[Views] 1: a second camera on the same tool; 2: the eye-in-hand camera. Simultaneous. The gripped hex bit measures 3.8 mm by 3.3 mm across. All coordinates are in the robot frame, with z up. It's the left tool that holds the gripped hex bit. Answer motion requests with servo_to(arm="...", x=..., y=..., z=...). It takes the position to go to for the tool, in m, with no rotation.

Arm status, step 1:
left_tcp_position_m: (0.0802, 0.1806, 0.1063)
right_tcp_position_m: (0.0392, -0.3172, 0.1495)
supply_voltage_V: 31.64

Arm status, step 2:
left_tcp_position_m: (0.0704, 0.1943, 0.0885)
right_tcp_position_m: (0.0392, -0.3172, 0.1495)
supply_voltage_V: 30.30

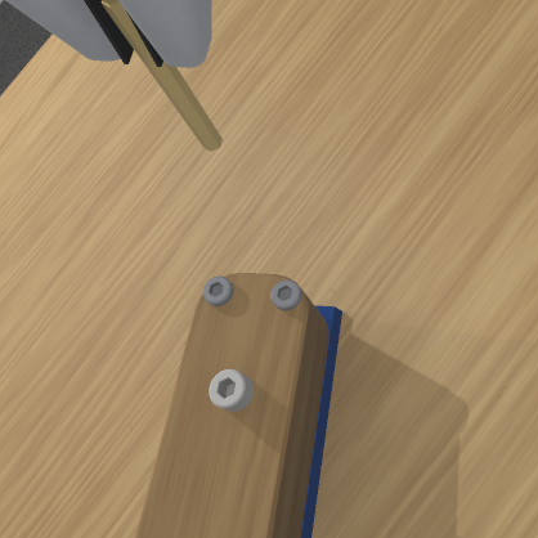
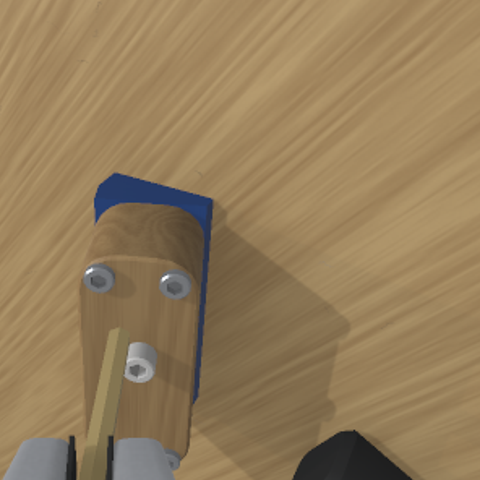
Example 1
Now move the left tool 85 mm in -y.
servo_to(arm="left", x=0.0704, y=0.1093, z=0.0885)
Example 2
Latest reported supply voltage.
30.30 V
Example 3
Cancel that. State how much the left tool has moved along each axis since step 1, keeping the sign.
(-0.0098, 0.0137, -0.0178)
